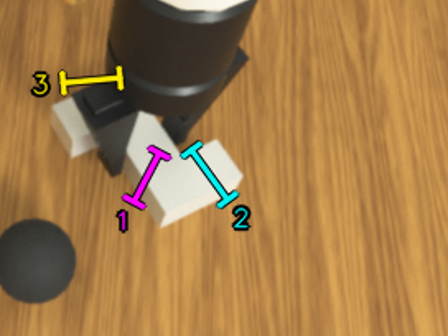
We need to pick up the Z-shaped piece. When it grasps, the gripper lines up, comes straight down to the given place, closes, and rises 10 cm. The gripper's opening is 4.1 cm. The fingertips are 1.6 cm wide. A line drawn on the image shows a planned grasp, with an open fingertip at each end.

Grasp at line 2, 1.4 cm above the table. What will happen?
It's held firmly, and lifts cleanly.
